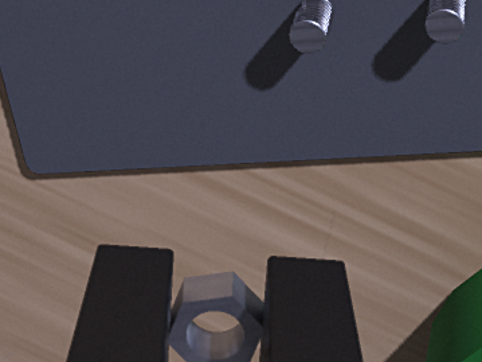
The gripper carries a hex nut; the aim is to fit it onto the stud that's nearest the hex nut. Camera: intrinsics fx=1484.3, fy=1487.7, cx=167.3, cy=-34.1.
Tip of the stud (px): (307, 37)
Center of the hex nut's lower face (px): (216, 308)
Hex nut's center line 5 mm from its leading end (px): (215, 335)
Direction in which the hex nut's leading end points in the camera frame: [0.05, -0.38, 0.92]
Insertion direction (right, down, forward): [0.23, -0.40, 0.88]
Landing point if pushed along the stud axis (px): (307, 37)
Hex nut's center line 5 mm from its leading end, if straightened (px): (207, 335)
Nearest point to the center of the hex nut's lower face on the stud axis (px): (216, 308)
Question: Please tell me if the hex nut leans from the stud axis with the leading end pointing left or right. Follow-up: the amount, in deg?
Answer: Left, 9°
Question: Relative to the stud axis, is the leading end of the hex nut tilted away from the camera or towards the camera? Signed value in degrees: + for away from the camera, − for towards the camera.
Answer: 5
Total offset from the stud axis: 0 mm
